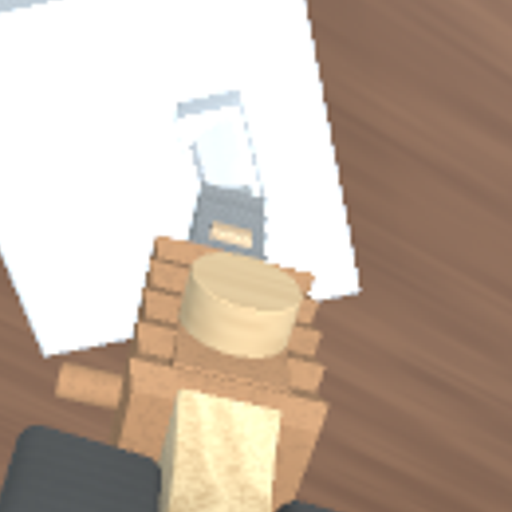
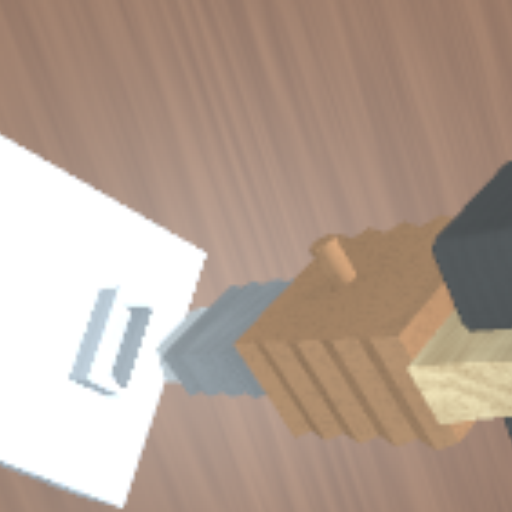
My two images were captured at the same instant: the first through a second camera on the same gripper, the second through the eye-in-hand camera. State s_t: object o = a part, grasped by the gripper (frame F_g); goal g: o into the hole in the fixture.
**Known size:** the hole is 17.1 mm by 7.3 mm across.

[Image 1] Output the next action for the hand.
Turn the part 28.3° counterclockwise, as seen from its tail end. Then slide it straight in.
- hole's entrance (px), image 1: (221, 176)
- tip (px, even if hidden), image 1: (218, 231)
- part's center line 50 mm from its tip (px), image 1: (199, 449)
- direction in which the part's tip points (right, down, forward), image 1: [-0.01, -0.58, 0.81]
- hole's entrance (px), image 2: (125, 341)
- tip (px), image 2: (183, 340)
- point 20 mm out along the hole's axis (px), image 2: (186, 339)
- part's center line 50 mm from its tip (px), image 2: (412, 328)
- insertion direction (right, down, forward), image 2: [-0.49, 0.00, 0.87]
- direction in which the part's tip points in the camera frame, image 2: [-0.49, 0.01, 0.87]
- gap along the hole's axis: 19 mm
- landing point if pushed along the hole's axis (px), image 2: (124, 342)
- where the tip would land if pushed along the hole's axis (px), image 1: (221, 177)
